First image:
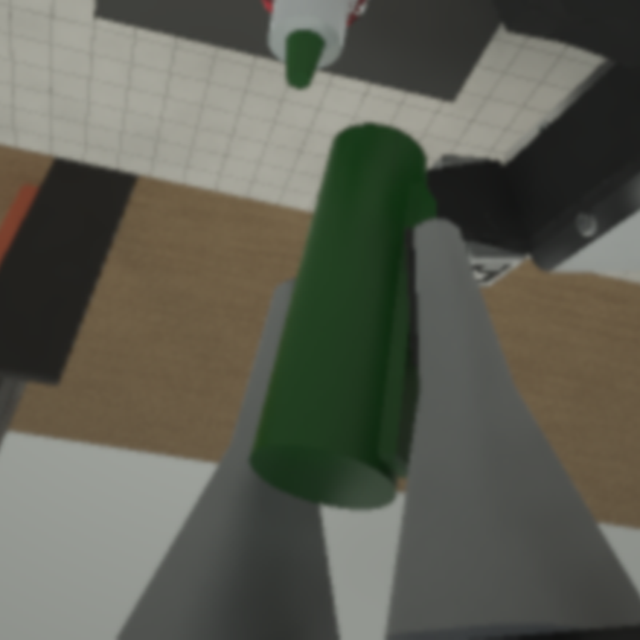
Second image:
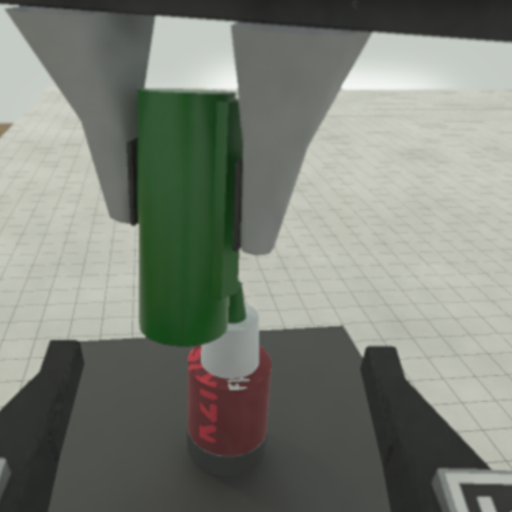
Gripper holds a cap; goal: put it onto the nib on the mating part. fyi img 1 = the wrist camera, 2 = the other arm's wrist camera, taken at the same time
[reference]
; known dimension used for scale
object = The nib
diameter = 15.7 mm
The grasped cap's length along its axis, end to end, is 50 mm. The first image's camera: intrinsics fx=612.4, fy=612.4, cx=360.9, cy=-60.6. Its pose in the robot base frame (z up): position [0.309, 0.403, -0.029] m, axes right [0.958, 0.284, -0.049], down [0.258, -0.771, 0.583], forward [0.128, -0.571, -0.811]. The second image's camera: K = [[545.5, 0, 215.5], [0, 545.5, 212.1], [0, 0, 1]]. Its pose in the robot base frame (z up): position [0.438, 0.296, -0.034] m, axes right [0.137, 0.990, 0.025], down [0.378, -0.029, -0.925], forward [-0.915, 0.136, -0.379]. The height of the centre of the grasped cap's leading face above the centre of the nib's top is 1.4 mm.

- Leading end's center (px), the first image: (378, 155)
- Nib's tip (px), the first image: (298, 80)
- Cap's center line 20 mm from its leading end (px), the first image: (361, 254)
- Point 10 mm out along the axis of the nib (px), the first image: (290, 127)
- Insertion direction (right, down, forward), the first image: [0.05, -0.58, 0.81]
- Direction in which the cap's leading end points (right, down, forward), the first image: [0.17, -0.53, 0.83]
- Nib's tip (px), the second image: (232, 283)
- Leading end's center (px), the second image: (183, 325)
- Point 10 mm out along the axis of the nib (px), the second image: (234, 248)
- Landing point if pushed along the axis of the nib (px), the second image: (183, 331)
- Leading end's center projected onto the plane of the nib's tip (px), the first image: (378, 149)
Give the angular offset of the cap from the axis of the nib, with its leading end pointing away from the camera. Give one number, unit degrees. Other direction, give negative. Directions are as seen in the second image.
-8
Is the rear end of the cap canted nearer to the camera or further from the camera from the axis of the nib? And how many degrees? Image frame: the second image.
Further, 8°
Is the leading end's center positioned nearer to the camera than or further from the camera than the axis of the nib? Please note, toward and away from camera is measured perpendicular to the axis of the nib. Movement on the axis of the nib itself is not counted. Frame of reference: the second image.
Nearer
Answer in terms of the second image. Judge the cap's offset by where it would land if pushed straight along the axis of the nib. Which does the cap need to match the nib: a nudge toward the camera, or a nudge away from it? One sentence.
It needs a nudge away from the camera.
